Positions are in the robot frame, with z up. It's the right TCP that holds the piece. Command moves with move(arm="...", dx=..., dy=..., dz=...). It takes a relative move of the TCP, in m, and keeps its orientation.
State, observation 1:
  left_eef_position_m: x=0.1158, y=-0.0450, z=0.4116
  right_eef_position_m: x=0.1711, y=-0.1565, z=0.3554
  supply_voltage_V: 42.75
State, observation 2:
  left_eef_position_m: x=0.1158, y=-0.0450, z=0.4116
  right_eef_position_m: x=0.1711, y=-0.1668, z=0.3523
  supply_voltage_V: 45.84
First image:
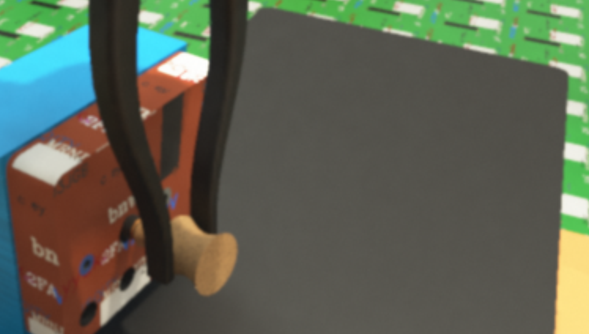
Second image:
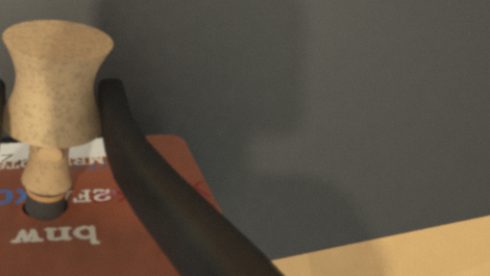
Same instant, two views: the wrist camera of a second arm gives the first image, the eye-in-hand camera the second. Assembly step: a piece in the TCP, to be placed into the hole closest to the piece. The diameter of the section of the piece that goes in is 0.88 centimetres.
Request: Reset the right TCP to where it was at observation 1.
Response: move(arm="right", dx=0.0000, dy=0.0103, dz=0.0031)
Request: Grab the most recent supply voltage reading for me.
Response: 45.84 V
